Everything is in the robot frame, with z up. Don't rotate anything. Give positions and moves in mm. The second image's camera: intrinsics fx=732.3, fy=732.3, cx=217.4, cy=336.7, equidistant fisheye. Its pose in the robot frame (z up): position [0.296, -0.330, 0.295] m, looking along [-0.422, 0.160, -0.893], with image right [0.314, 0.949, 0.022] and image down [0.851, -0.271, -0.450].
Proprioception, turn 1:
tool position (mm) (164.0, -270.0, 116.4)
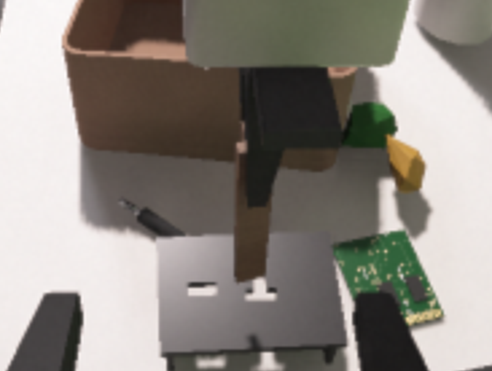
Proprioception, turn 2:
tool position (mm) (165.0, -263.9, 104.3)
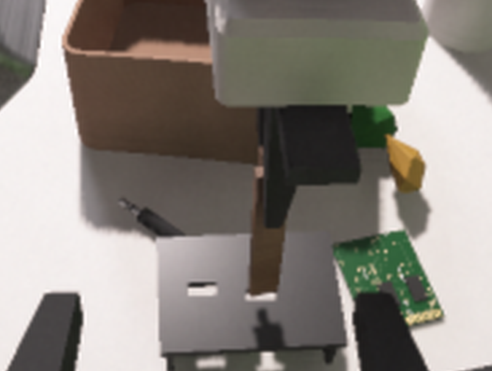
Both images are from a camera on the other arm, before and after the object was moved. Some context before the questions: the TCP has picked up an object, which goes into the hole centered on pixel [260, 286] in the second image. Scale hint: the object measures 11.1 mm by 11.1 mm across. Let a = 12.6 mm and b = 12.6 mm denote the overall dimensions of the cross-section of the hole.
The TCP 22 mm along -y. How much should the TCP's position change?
(0.0, -22.0, 0.0)
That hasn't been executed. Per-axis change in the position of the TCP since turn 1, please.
(1.0, 6.1, -12.1)
